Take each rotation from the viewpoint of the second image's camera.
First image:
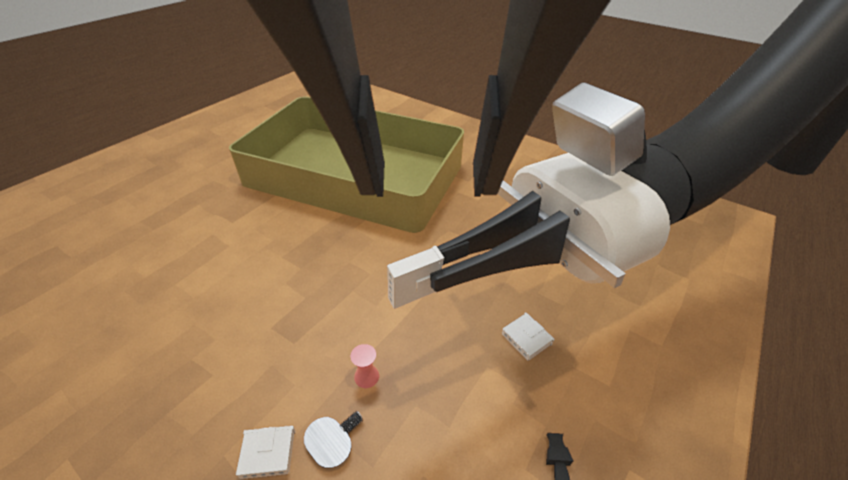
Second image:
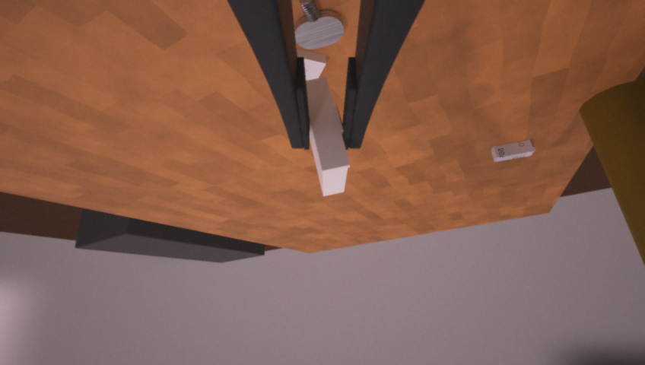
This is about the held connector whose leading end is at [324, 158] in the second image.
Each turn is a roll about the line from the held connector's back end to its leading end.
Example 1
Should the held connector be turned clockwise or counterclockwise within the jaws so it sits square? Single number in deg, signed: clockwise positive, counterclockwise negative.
13

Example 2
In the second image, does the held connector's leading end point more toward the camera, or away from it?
Away

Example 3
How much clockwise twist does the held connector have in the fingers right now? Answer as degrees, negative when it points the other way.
-13
